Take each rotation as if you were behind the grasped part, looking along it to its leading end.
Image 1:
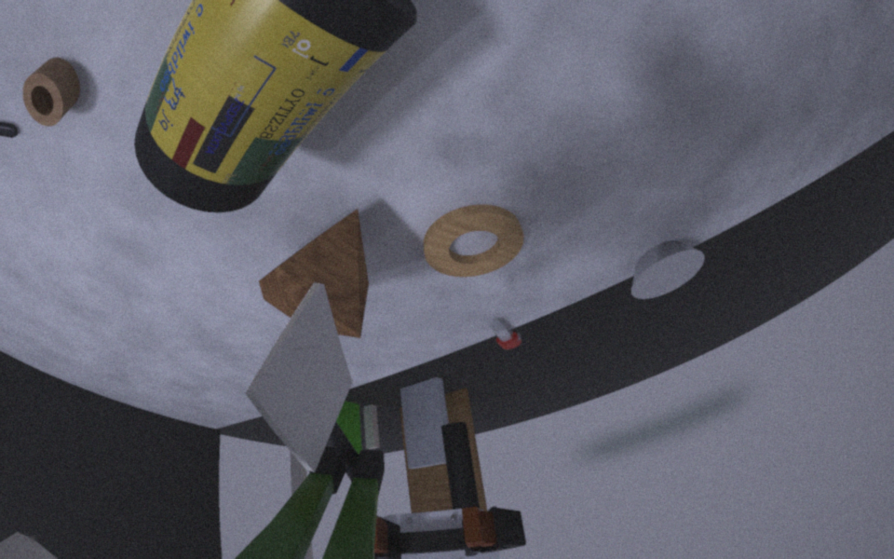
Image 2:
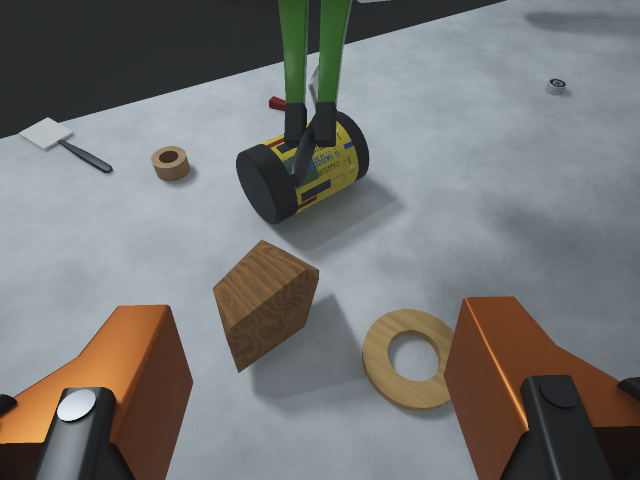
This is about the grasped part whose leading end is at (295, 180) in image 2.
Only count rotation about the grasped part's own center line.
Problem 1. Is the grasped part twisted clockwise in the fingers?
Yes
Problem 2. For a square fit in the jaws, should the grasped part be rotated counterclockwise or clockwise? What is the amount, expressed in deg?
Counterclockwise, 12.7°
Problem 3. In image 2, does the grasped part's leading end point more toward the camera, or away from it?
Toward
